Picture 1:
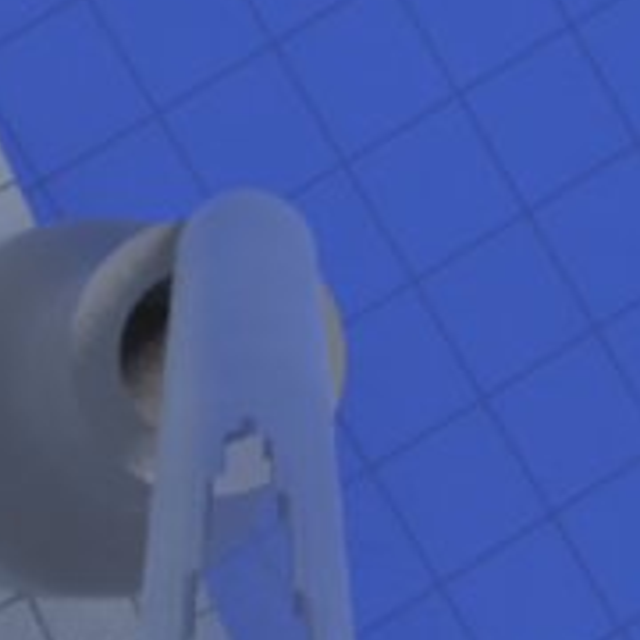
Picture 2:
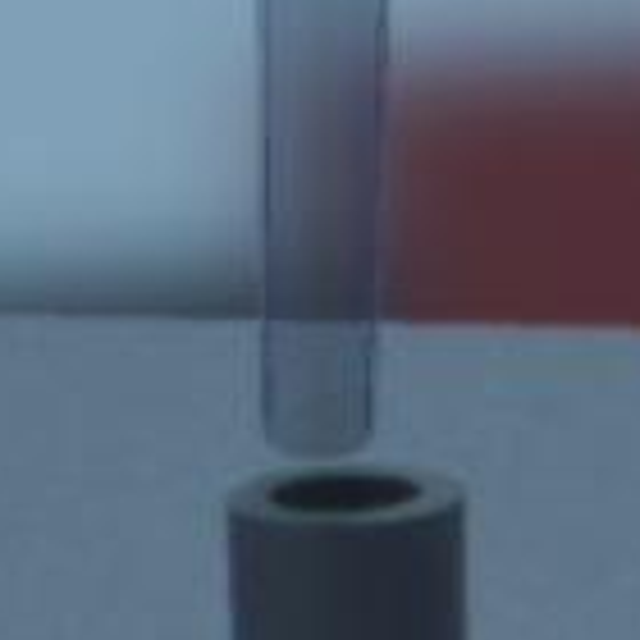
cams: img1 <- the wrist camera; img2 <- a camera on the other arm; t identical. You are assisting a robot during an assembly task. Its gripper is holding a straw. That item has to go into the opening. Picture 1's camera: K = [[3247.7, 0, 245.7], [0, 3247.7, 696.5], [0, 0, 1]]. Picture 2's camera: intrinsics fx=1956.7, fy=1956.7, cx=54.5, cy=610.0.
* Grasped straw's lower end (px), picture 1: [246, 258]
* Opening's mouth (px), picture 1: [208, 356]
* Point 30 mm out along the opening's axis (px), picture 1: [283, 320]
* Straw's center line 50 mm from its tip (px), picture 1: [246, 446]
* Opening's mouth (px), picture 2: [344, 492]
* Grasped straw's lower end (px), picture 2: [318, 429]
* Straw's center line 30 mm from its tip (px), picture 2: [321, 91]
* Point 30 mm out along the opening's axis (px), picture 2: [332, 116]
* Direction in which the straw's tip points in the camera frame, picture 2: [0.07, 0.79, 0.60]
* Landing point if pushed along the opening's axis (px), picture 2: [319, 475]
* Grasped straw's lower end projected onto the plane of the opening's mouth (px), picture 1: [236, 264]
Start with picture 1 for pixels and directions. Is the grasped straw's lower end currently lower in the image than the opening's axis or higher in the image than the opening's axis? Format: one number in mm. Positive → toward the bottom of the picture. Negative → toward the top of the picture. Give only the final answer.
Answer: -6
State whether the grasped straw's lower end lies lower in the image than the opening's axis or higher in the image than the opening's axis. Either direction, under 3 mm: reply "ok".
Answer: Higher
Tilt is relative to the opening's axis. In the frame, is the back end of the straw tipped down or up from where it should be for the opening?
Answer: down
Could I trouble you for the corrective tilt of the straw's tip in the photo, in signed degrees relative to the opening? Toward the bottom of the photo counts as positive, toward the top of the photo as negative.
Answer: +18°
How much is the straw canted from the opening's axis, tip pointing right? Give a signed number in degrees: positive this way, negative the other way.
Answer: 9
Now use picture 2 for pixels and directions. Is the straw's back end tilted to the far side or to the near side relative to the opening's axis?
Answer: Near side
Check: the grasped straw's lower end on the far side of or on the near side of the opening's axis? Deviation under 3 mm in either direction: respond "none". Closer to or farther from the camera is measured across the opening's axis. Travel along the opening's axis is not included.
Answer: Far side
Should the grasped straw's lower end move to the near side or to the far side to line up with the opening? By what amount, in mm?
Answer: Near side, 6 mm
